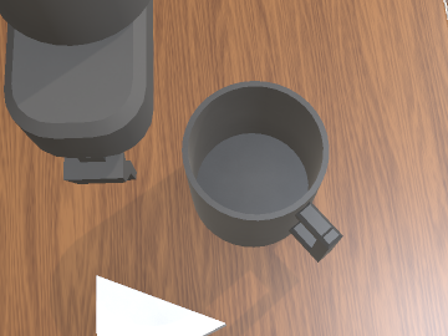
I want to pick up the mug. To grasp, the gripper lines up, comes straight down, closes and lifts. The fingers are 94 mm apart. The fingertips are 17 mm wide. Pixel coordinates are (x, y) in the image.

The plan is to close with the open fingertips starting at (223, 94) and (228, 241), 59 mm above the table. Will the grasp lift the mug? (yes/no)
yes
